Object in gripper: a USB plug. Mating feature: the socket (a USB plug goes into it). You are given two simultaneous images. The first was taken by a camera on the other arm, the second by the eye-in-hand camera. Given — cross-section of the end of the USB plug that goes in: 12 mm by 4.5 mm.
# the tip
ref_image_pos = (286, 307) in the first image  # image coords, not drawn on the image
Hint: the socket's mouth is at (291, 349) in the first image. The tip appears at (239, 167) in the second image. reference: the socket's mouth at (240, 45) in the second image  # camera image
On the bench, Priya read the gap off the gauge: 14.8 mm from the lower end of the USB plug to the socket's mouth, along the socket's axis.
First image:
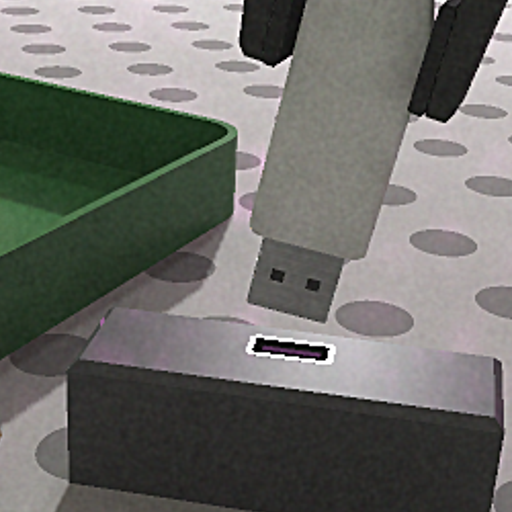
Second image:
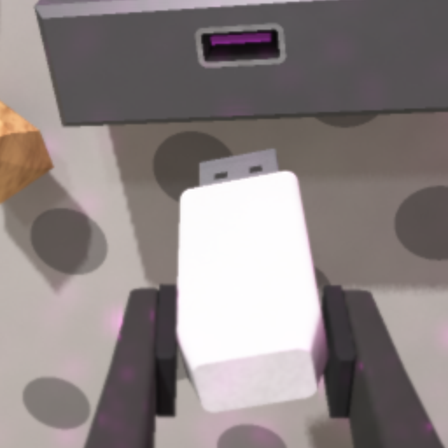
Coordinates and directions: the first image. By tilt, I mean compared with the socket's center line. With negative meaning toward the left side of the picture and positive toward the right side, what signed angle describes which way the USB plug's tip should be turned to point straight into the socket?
+10.6°
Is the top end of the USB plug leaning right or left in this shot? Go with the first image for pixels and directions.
Right.
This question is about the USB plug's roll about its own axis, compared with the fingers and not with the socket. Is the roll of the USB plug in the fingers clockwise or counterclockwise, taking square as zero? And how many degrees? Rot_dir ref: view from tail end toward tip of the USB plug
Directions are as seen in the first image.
12.7° counterclockwise
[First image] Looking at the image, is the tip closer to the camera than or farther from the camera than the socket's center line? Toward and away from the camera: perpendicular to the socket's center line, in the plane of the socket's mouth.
Closer
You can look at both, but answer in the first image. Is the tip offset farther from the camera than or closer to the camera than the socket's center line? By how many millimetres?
14 mm closer
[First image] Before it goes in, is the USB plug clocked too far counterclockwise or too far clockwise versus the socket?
counterclockwise
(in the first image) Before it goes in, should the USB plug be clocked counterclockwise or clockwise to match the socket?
clockwise
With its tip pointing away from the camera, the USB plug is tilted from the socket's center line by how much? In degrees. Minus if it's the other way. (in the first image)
1.2
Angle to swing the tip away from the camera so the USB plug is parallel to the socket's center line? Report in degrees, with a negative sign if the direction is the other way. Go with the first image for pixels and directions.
-1.2
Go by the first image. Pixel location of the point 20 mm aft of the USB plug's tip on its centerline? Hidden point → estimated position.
(322, 184)
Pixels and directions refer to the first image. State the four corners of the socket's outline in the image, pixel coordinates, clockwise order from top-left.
(256, 337), (330, 347), (326, 361), (251, 351)
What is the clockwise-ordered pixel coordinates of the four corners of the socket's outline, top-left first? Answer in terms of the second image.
(200, 33), (277, 28), (280, 58), (204, 62)
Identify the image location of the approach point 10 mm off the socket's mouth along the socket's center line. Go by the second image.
(230, 71)
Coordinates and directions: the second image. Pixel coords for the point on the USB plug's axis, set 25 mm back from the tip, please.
(246, 256)
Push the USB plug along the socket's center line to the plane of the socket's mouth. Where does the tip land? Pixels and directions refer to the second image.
(253, 124)
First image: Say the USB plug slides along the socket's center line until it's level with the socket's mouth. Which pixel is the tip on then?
(280, 392)
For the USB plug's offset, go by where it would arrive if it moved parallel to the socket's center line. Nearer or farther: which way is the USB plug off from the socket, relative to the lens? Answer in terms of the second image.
Farther
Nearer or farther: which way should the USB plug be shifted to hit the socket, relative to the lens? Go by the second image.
Nearer
